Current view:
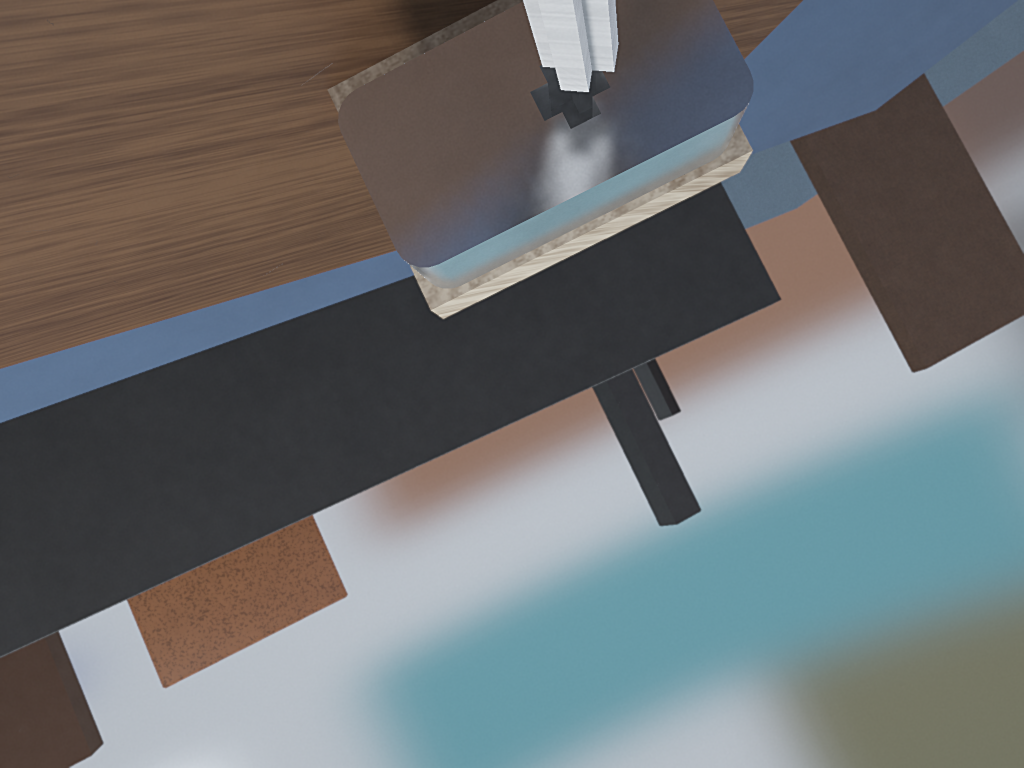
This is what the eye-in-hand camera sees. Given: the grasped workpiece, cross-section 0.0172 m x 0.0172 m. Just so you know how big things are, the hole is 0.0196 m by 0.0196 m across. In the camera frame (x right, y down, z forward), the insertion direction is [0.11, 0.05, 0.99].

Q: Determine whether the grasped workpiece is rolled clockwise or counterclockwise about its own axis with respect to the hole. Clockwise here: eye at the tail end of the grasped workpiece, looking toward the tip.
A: Clockwise

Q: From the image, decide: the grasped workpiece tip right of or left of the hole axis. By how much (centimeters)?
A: Right, 0.30 cm

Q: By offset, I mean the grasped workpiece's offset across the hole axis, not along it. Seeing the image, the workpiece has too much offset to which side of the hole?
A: The right

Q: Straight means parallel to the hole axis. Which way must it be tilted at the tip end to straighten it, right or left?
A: left

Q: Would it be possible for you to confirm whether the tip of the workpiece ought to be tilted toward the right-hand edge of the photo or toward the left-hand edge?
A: It ought to be tilted toward the left-hand edge.

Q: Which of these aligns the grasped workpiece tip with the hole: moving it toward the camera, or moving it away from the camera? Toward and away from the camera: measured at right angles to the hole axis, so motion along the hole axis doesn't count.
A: Away

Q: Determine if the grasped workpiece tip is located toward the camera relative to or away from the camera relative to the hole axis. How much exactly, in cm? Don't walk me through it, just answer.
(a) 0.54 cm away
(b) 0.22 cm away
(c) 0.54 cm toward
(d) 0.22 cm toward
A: d

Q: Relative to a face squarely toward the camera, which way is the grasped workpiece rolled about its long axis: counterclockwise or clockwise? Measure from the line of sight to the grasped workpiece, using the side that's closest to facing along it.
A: Clockwise

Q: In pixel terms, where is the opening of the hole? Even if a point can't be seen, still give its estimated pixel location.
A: (570, 89)

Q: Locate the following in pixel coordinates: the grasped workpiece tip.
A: (580, 57)

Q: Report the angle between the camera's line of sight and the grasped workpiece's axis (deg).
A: 26°

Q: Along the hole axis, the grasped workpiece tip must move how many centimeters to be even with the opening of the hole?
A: 2.17 cm

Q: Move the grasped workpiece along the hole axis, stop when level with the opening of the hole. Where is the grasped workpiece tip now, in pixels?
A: (581, 96)
